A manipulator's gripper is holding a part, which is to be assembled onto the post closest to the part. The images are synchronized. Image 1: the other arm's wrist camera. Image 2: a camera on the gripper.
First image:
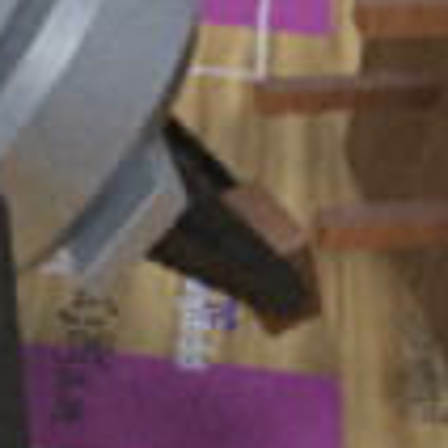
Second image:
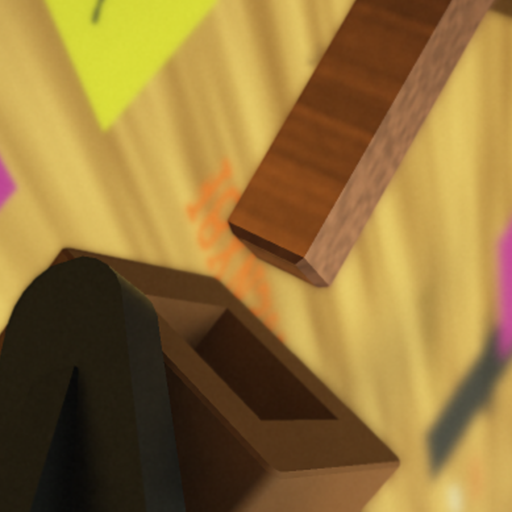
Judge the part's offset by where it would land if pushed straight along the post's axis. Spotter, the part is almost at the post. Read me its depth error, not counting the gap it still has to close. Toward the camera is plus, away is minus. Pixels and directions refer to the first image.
+2.9 mm
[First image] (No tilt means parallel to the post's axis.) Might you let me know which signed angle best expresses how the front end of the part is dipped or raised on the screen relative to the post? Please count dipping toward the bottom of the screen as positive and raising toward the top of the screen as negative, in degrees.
-22°
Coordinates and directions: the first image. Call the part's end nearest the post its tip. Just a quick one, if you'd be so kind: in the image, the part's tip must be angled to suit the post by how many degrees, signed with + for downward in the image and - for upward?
+22°
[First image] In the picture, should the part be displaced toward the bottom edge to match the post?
No
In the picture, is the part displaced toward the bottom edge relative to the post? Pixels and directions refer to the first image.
Yes
